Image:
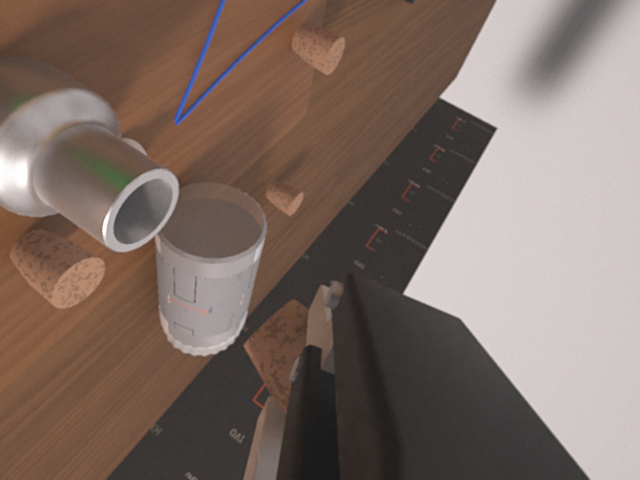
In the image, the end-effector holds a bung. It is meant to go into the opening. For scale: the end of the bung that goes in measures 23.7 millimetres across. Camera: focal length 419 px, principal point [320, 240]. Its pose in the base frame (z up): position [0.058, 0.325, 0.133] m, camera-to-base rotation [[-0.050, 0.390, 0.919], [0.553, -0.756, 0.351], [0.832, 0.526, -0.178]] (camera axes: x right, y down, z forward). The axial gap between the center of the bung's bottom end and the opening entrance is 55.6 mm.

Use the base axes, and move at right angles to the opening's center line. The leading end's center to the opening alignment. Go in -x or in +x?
+x

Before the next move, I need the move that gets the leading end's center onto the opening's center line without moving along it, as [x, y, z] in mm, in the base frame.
[10.5, 7.6, 0.0]
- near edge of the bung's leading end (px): [265, 321]
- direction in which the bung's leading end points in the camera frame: [-0.68, -0.71, 0.14]

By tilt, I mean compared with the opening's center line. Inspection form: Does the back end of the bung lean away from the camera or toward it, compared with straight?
The back end leans 4.5° away from the camera.
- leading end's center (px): [269, 322]

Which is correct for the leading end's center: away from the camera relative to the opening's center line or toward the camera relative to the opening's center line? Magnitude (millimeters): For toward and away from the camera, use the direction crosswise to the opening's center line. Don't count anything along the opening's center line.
toward, 11.6 mm

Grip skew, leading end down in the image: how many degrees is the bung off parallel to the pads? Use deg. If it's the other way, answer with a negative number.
-19.1
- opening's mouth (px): [144, 211]

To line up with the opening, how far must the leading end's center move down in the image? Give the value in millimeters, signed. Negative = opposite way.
-5.9

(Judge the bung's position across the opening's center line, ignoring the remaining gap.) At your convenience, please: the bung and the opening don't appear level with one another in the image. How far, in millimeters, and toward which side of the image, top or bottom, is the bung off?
Toward the bottom, 5.9 mm
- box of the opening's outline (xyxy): [113, 178, 172, 244]

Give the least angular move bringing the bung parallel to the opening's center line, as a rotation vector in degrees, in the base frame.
[-12, -6, 0]
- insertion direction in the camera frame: [-0.83, -0.53, 0.18]

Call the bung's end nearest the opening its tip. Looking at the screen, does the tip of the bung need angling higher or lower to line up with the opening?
Lower

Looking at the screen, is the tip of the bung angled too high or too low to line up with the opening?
Too high
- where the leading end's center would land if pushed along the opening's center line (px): [114, 214]
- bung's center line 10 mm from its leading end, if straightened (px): [300, 343]
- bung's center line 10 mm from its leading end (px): [295, 350]
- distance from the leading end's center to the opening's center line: 13.0 mm
